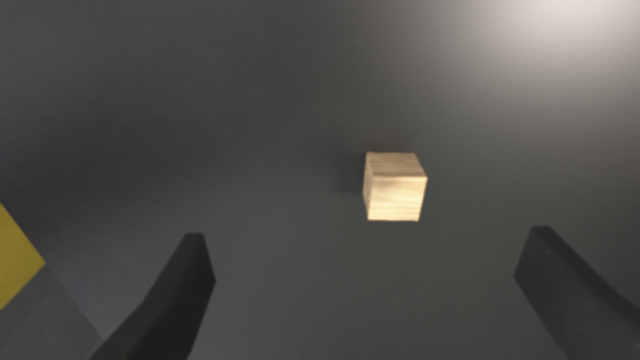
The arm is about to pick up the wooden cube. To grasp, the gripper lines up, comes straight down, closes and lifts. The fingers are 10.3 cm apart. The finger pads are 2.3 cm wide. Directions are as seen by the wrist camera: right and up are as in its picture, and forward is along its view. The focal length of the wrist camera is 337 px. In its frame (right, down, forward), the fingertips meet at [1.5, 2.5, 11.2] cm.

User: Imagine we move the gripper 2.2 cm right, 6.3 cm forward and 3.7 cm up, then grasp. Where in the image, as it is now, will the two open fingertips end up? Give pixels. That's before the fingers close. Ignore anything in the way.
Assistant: [292, 160] and [491, 155]

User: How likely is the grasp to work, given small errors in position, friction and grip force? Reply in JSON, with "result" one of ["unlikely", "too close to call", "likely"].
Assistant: {"result": "likely"}

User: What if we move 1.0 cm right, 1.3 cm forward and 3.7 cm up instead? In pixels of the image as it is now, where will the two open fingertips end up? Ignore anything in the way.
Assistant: [249, 151] and [528, 144]

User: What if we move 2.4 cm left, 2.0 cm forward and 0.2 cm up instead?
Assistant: [164, 241] and [427, 236]

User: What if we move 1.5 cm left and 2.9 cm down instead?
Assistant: [165, 345] and [475, 341]

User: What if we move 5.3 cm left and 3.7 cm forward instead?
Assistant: [117, 239] and [349, 235]
